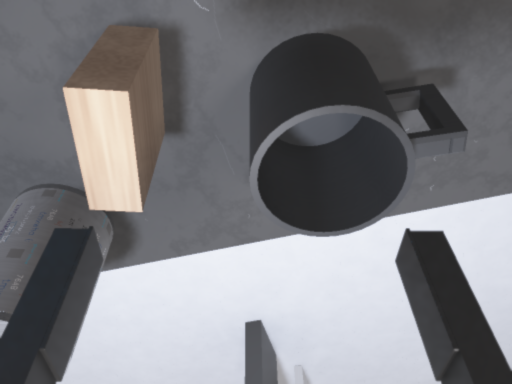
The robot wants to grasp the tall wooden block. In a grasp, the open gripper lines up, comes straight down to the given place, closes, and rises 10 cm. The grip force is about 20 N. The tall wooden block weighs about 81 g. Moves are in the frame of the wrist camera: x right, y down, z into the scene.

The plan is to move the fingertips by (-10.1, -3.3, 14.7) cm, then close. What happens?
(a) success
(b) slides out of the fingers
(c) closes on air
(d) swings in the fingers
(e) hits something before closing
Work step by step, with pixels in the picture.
Open fingertips: (15, 155) and (141, 157)
Their height above the table: 3.3 cm
Way in: a finger hits the tall wooden block at (126, 210).
Answer: e

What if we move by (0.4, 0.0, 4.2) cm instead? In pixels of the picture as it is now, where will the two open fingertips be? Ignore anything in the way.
(156, 228) and (370, 229)

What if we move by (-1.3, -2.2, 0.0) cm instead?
(43, 151) and (345, 154)
